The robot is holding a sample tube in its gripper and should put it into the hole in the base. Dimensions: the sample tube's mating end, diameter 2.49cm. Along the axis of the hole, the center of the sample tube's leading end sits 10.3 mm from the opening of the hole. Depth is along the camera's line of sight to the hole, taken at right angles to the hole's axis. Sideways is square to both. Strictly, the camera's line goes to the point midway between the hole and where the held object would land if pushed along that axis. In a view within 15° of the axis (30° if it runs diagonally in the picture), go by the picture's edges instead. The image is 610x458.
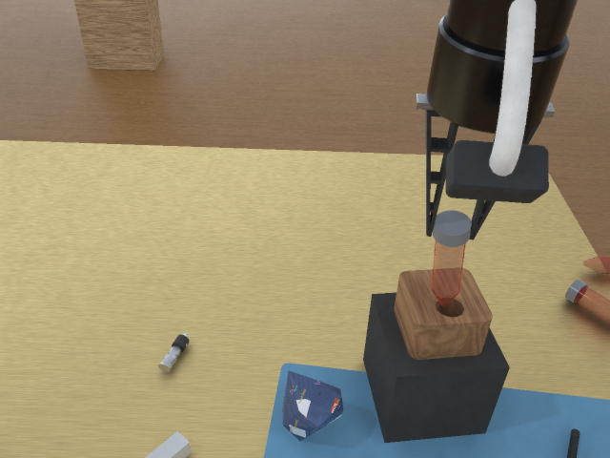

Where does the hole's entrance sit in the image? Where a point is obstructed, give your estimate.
[450, 305]
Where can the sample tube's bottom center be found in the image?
[444, 303]
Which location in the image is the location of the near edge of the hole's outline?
[447, 315]
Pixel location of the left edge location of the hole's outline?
[436, 301]
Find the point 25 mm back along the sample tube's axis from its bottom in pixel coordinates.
[445, 285]
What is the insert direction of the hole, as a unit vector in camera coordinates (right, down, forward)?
[-0.03, 0.79, 0.61]
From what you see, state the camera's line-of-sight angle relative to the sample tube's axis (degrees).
39
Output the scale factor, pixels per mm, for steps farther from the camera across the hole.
0.7
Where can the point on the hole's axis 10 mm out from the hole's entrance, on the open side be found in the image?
[452, 297]
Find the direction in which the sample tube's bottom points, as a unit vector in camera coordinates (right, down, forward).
[0.10, 0.72, 0.68]
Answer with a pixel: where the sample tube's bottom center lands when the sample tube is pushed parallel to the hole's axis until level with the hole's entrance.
[442, 311]
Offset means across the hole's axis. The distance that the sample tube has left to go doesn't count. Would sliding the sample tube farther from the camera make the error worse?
No
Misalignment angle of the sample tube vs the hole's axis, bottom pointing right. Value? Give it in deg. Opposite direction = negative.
5
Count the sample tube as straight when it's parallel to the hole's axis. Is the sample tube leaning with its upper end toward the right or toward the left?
Its upper end is leaning toward the left.
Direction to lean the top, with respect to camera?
Away from the camera.
